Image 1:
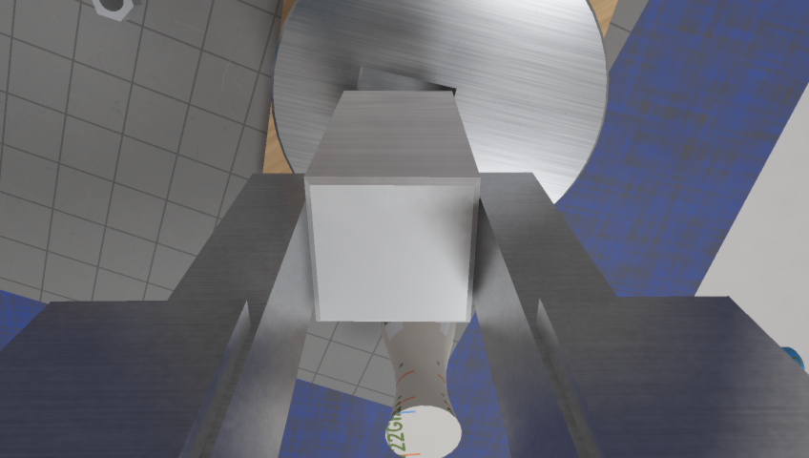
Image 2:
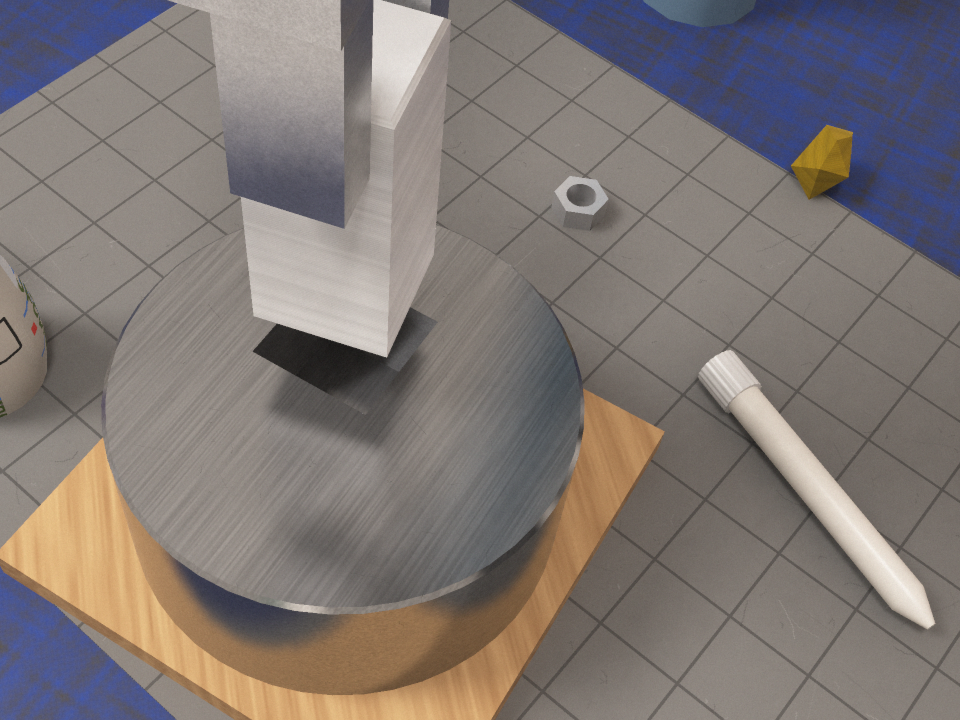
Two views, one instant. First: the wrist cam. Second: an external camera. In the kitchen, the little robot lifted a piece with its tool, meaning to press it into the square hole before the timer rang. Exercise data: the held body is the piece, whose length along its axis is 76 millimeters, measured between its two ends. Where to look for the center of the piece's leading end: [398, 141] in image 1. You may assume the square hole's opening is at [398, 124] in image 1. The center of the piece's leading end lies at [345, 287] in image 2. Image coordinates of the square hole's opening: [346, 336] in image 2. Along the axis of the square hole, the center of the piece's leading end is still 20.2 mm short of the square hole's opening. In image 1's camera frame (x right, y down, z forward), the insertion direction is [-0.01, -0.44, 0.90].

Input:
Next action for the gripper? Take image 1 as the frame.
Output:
Roll the piece 13° clockwise, as seen from its rear end. Then slide it straight in.
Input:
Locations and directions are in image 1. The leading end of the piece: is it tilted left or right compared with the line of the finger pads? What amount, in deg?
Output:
Right, 1°
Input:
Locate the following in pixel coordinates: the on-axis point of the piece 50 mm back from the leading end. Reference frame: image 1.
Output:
[395, 204]
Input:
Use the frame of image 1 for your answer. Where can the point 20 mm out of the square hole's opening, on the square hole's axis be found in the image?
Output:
[398, 141]
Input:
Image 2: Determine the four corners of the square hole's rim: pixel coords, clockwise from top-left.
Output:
[329, 264], [438, 321], [365, 414], [252, 351]
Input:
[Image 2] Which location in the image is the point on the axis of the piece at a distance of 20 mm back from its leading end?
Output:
[345, 233]
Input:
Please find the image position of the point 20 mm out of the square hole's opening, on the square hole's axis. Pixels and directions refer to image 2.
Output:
[346, 288]
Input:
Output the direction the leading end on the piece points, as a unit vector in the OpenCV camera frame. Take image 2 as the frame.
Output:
[-0.08, 0.58, 0.81]
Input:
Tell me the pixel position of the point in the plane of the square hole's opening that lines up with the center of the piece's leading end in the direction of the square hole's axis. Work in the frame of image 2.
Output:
[346, 336]
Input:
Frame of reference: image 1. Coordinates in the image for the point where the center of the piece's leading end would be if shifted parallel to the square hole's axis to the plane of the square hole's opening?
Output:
[398, 125]
